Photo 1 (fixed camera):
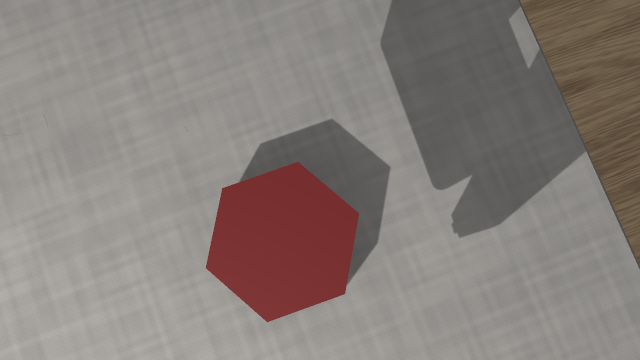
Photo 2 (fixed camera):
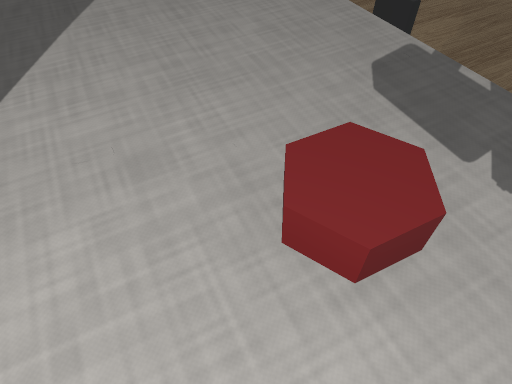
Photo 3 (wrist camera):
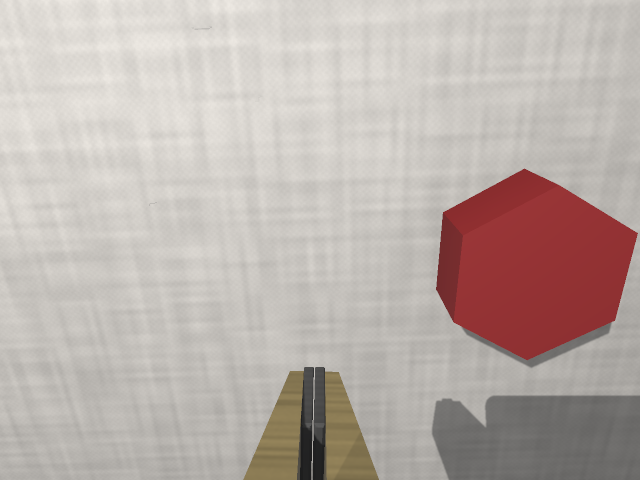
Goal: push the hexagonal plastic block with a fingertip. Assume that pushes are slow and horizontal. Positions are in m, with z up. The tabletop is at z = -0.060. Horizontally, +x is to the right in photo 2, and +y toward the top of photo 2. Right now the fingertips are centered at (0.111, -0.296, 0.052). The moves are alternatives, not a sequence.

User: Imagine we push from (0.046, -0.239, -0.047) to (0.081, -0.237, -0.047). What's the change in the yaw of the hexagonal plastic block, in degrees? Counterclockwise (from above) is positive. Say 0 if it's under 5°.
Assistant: 18

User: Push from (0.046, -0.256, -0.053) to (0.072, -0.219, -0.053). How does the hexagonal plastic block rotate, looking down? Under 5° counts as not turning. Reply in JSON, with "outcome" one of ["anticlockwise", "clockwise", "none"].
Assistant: {"outcome": "clockwise"}

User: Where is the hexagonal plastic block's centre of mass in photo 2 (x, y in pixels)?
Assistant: (352, 196)

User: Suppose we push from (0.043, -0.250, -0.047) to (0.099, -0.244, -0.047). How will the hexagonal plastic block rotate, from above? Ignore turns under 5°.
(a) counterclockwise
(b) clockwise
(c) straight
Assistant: a

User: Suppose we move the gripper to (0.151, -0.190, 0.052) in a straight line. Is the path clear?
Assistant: Yes.

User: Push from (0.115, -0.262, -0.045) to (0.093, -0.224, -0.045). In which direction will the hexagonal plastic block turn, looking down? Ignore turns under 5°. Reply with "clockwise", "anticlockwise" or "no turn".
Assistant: no turn

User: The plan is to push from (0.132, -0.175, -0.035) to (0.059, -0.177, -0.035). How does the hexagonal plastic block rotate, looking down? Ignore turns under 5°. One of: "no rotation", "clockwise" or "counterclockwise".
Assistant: counterclockwise

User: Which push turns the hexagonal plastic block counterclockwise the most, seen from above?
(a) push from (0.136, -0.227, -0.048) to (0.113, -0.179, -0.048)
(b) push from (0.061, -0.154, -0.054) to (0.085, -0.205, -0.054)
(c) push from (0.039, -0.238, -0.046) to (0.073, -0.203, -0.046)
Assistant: (a)
